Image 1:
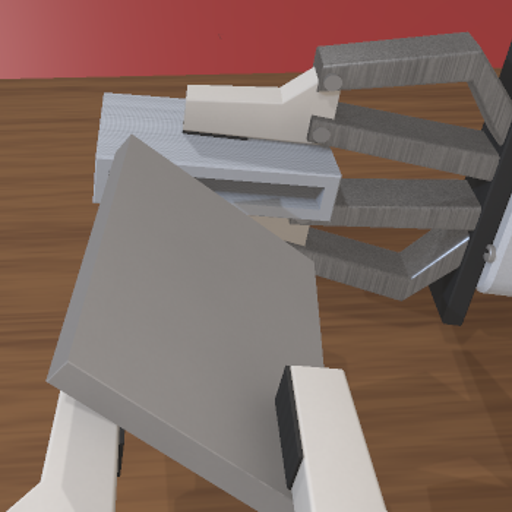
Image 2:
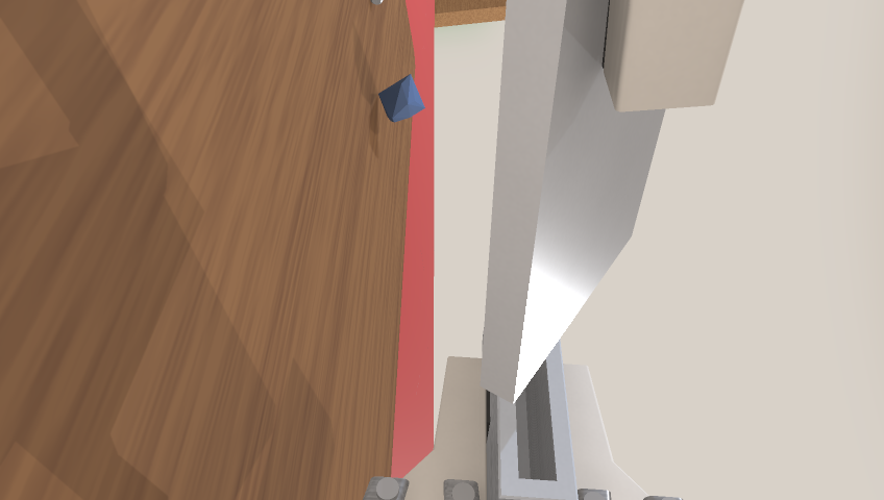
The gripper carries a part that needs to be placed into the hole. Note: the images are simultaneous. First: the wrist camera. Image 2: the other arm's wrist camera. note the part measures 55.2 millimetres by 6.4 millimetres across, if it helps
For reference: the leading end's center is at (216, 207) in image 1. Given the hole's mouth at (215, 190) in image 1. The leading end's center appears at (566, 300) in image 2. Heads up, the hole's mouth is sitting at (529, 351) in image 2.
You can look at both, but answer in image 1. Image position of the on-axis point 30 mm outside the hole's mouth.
(224, 260)
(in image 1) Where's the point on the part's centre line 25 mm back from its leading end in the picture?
(211, 274)
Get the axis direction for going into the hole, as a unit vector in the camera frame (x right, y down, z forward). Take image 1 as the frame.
[0.05, -0.50, 0.87]
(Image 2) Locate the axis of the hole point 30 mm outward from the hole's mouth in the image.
(553, 255)
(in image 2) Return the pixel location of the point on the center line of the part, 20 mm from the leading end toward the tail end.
(582, 218)
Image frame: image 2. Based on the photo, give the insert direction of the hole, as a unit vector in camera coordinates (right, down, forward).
[-0.03, 0.70, 0.71]
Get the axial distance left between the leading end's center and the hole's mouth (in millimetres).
16.2
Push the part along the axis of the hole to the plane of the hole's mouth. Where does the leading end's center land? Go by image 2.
(552, 348)
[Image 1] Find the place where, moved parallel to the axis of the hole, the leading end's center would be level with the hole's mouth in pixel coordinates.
(212, 173)
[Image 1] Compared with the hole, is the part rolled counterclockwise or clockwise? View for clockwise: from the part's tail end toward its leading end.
clockwise
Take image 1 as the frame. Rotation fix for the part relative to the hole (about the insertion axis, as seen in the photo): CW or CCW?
CCW
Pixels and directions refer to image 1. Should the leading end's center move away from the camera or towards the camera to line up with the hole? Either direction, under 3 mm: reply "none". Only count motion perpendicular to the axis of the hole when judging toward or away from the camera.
away
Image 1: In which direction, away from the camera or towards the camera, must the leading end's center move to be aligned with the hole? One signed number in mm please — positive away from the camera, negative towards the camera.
5.3
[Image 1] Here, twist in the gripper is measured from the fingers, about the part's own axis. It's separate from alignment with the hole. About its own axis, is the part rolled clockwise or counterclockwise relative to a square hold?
clockwise
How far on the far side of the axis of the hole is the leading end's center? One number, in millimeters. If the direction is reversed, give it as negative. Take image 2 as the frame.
2.7
